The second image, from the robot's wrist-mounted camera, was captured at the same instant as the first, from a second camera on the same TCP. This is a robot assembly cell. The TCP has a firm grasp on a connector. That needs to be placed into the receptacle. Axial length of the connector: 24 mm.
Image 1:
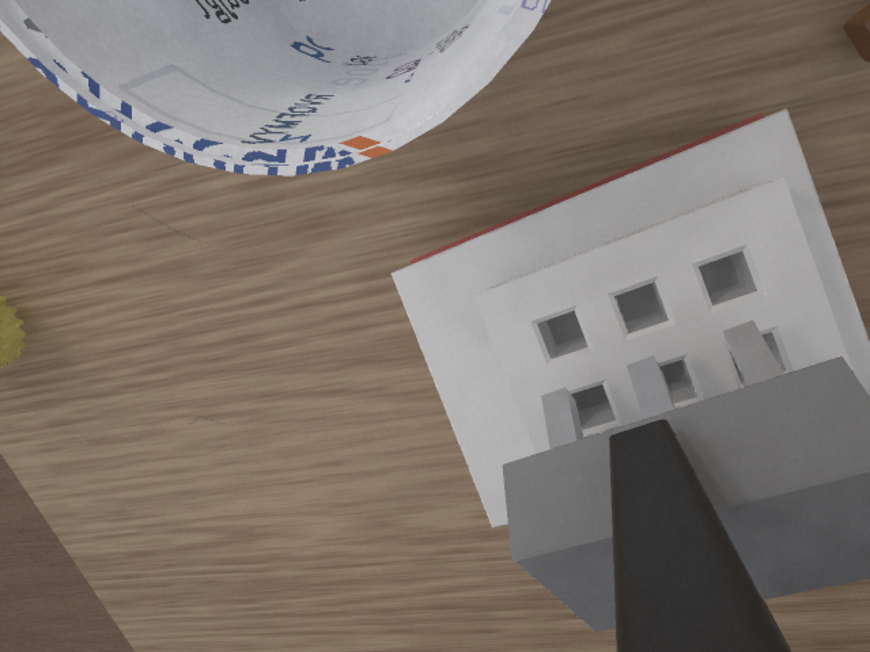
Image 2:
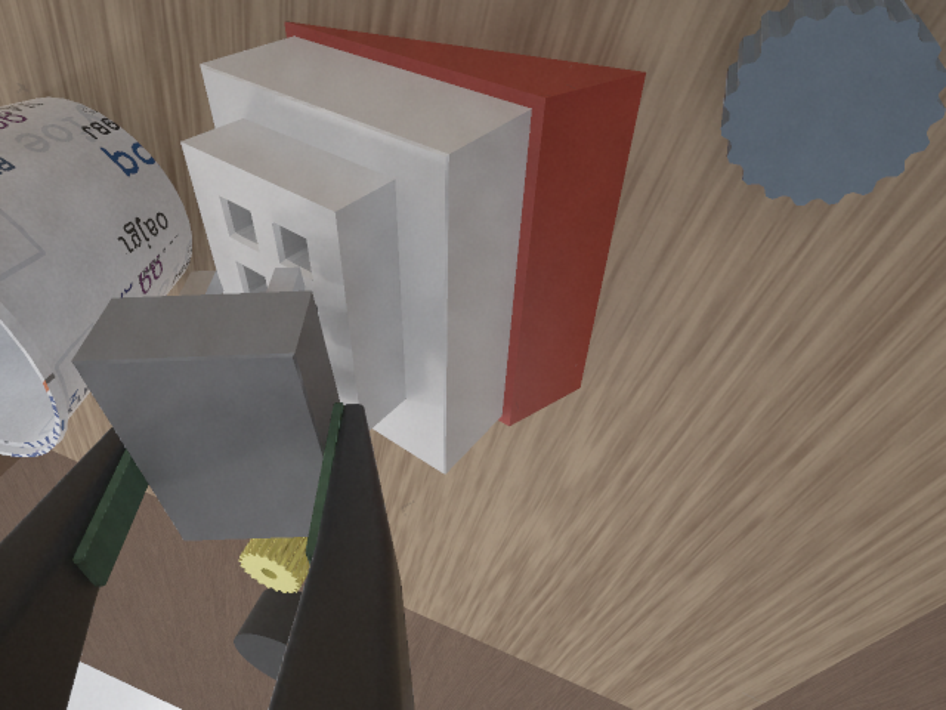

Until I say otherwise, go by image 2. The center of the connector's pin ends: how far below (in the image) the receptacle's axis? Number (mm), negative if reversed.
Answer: 4.7
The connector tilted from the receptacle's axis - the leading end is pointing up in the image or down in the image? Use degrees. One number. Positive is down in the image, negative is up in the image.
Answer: -25
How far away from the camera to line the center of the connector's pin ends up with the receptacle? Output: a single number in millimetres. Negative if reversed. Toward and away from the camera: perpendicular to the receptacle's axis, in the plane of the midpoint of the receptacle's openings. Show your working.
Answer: Image 2: leading end at [269, 341], receptacle at [278, 300]
Image 1: leading end at [657, 393], receptacle at [656, 347]
Let g be the gap along the axis, d the offset away from image 2's camera, and s the offset downward in image 2
s ≈ 4.7 mm
In image 2 it looks 4.7 mm out along the axis: 0.89 g + 0.45 d - 0.01 s = 4.7
In image 1 it looks 5.9 mm out along the axis: 0.21 g - 0.75 d + 0.63 s = 5.9
Solving: g = 6.4 mm, d = -2.1 mm
So: 2.1
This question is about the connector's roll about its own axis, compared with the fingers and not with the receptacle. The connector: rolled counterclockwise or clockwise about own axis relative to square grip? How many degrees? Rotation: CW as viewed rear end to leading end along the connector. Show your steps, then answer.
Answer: Across its leading end, its midline runs from [220, 343] to [318, 339]
Square in the fingers, that would run from [220, 343] to [318, 339]
So it's rolled about 0°
So: 0°
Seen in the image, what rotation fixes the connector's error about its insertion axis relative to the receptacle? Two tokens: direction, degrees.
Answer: clockwise 4
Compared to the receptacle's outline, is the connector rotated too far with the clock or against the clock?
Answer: against
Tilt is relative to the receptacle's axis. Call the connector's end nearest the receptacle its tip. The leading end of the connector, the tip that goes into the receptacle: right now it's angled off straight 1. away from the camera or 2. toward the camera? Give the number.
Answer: 1
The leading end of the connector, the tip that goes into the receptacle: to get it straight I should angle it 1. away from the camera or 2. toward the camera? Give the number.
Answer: 2
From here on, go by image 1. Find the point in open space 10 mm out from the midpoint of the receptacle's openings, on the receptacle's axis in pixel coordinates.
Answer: [662, 362]
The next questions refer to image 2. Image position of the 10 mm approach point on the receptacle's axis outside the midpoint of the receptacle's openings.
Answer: [228, 331]
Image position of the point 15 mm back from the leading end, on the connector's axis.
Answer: [246, 412]
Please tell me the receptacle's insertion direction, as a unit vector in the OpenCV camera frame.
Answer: [0.59, -0.53, 0.61]
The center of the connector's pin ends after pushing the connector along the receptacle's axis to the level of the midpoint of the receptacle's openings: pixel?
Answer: [300, 321]
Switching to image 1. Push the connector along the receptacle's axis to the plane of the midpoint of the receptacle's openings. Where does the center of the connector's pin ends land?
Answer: [653, 381]
